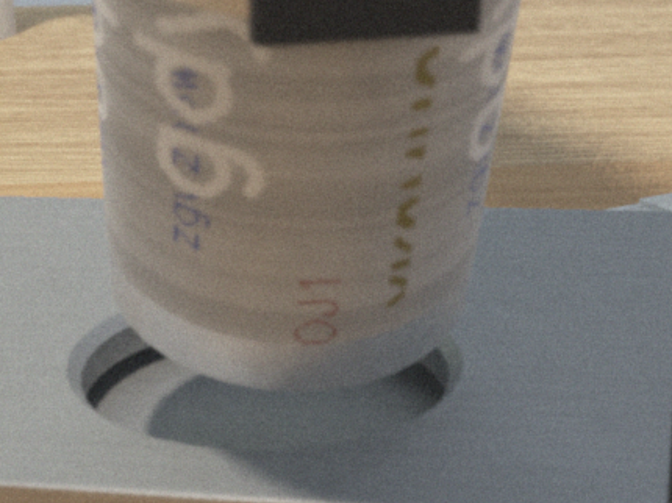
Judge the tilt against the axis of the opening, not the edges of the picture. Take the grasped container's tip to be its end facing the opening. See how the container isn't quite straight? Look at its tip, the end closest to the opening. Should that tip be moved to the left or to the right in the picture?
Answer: Right
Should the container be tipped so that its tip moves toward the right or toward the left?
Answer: Its tip should move toward the right.
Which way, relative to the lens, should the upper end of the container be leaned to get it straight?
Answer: Away from the lens
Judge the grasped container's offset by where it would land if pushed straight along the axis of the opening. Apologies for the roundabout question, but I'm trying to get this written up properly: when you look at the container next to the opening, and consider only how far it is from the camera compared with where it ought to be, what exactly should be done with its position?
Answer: Move it farther from the camera
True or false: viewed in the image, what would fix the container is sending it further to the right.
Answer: False
